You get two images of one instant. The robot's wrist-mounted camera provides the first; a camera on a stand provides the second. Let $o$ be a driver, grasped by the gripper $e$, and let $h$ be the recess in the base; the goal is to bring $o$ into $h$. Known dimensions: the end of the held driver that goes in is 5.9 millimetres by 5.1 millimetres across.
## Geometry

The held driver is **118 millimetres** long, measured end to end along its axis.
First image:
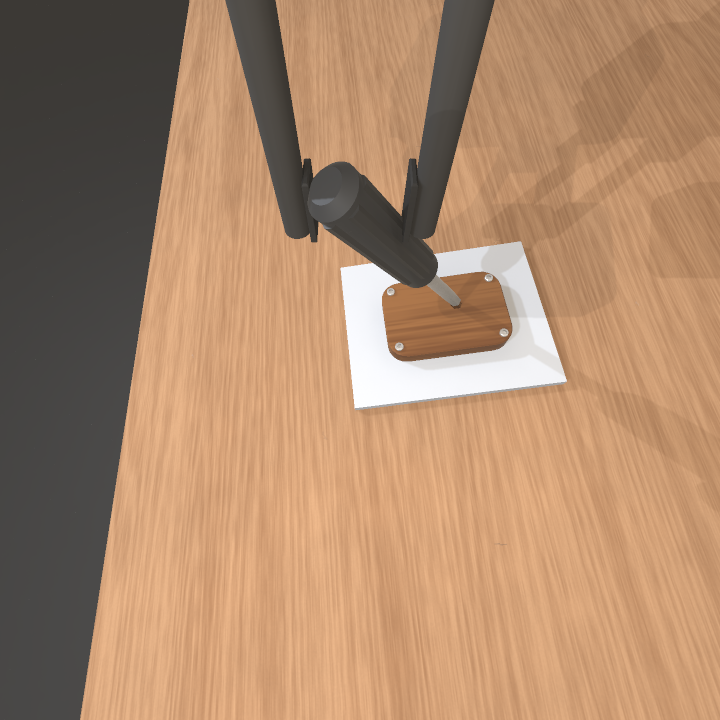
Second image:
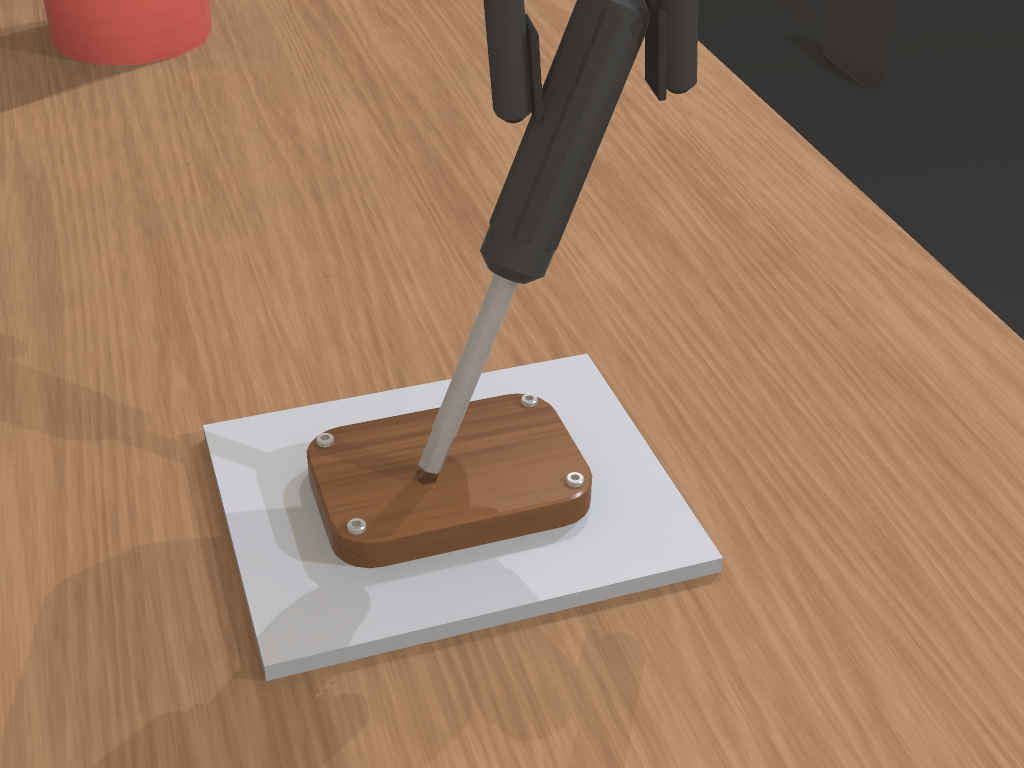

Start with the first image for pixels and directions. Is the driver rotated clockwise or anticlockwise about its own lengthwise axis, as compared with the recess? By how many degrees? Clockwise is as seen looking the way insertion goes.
clockwise, 6°
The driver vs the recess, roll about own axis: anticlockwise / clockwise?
clockwise
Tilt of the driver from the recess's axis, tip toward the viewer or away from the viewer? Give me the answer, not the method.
away
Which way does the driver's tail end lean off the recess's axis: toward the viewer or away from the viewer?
toward
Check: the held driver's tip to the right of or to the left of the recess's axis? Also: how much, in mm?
left, 0.7 mm
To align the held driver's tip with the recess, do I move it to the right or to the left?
right
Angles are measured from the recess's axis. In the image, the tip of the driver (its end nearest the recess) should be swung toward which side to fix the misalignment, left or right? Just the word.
left
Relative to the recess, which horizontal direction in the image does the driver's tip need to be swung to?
Left
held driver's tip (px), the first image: (455, 301)
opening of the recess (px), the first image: (456, 303)
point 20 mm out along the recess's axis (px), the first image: (462, 283)
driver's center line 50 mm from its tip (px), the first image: (422, 271)
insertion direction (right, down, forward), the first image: [0.10, 0.36, 0.93]
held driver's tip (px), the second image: (428, 469)
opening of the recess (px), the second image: (426, 476)
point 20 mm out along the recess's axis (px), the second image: (424, 409)
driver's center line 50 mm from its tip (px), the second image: (506, 277)
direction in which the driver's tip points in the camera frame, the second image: [-0.37, 0.89, 0.28]
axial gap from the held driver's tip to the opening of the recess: 2.4 mm
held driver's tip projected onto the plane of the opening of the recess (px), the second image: (429, 476)
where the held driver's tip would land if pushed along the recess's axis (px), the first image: (454, 303)
